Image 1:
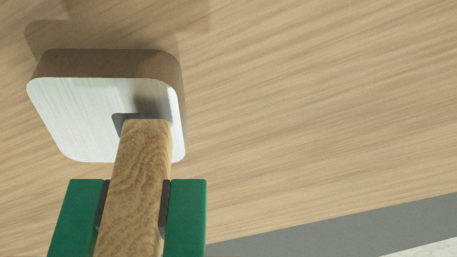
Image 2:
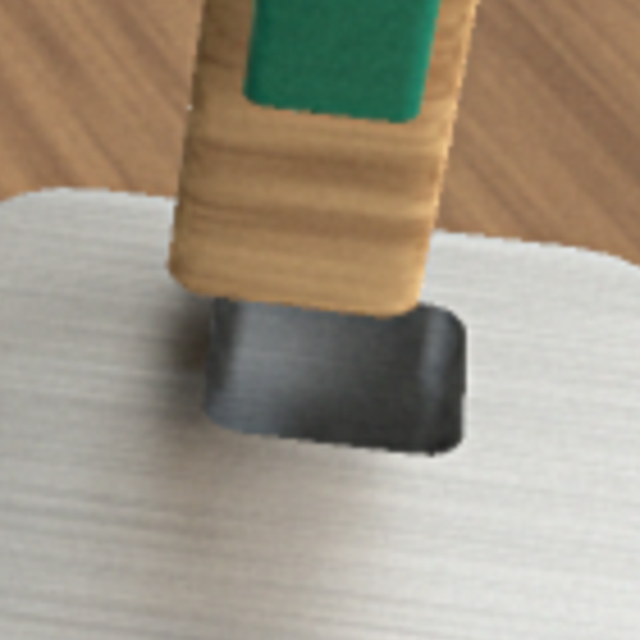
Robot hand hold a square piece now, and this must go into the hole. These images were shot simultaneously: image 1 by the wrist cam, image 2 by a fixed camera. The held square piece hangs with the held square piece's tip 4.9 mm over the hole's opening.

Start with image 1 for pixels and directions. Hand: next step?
Move the square piece 4.8 mm left and 5.2 mm away from the camera. Then push it straight in.
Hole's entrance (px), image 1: (136, 127)
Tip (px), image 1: (149, 131)
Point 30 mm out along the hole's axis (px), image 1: (121, 199)
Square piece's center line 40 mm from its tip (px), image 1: (131, 238)
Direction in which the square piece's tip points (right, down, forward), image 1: [0.00, -0.77, 0.63]
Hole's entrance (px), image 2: (336, 366)
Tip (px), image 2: (295, 243)
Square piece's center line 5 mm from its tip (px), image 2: (306, 177)
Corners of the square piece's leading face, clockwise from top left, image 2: (192, 170), (409, 196), (403, 320), (177, 291)
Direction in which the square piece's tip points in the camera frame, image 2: [-0.04, 0.76, 0.65]
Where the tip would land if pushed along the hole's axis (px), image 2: (285, 304)
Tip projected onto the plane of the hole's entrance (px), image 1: (151, 121)
